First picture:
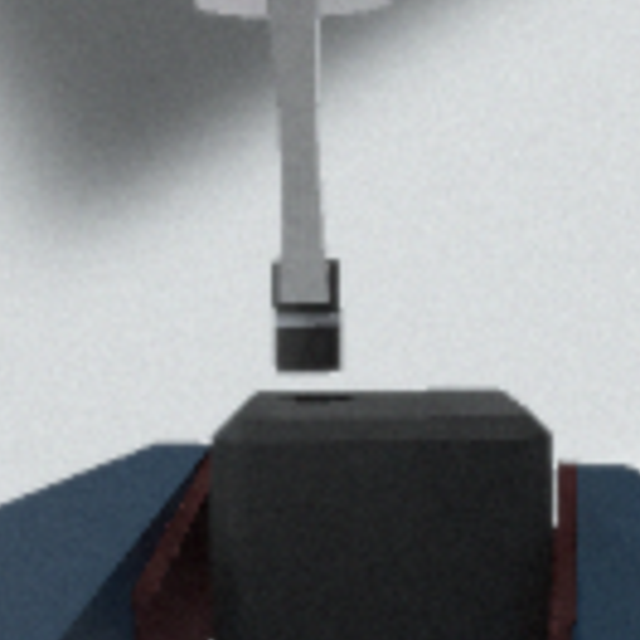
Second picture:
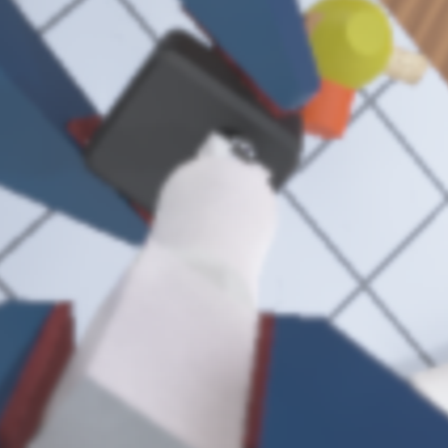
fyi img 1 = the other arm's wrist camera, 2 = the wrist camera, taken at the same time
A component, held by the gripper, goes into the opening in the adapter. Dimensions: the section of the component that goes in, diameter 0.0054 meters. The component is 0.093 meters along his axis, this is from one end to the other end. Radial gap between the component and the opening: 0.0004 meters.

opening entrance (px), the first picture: (318, 398)
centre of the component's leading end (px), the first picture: (309, 370)
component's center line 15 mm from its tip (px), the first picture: (301, 181)
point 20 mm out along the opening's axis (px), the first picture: (317, 143)
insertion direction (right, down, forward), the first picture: [0.00, 1.00, -0.01]
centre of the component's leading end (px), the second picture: (238, 153)
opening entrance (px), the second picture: (228, 147)
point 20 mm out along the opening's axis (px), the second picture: (216, 193)
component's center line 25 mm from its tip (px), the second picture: (220, 204)
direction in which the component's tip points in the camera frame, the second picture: [0.07, -0.27, 0.96]
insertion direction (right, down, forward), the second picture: [0.05, -0.33, 0.94]
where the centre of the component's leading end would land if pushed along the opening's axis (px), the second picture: (239, 148)
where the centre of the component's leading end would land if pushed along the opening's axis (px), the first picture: (309, 397)
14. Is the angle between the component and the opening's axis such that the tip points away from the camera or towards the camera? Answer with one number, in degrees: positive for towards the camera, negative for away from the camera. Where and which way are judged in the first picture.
-3
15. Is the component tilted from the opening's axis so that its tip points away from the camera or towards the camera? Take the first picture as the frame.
away
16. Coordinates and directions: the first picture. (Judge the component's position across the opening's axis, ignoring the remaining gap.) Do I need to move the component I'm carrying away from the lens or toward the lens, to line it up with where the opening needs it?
I need to move it toward the lens.
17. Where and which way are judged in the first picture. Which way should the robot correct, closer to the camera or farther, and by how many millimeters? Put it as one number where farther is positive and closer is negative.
-1.5 mm
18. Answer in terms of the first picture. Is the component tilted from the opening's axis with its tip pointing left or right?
right
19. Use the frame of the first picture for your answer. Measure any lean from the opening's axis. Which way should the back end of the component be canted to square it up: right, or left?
It should be canted right.
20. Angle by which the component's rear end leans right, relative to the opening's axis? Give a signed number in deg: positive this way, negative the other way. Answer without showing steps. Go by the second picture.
-2
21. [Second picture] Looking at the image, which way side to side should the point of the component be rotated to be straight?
Left
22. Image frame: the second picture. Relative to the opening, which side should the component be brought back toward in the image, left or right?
Left
